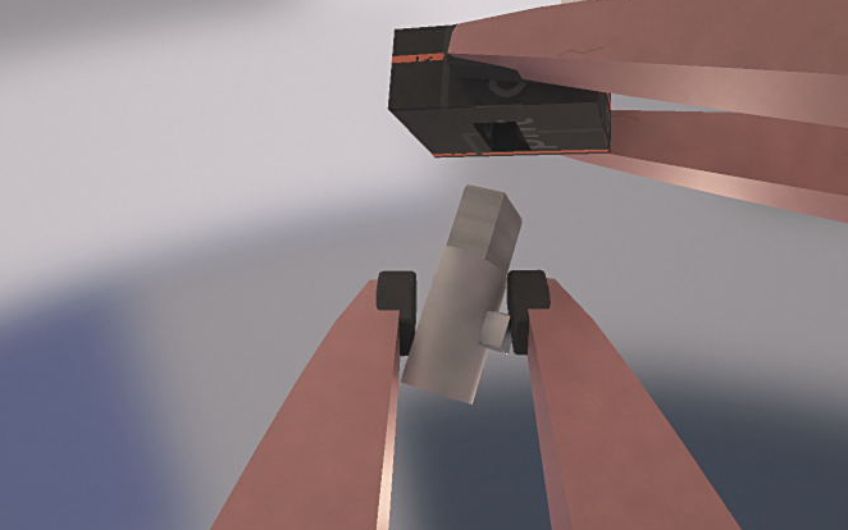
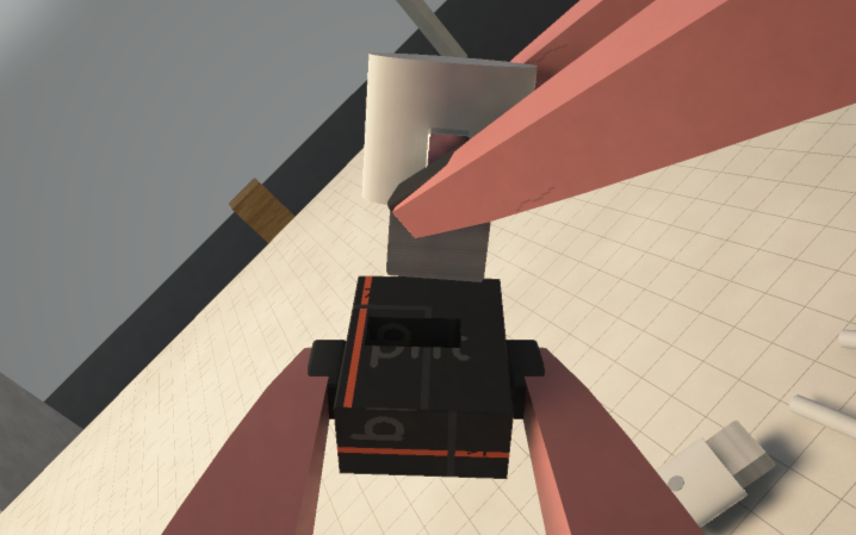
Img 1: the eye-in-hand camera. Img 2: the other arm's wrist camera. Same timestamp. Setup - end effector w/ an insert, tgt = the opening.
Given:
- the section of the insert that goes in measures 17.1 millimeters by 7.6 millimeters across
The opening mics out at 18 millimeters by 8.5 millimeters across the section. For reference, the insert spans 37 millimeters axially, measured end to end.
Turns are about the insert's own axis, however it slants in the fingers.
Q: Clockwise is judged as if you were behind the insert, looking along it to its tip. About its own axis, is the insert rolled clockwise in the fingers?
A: No
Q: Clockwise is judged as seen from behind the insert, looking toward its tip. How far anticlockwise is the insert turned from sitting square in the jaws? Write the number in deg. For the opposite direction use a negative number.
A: 17
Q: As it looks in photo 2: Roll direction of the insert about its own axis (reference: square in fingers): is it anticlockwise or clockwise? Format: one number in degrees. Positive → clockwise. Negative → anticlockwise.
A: -17
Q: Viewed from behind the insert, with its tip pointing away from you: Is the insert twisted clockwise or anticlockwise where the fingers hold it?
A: Anticlockwise
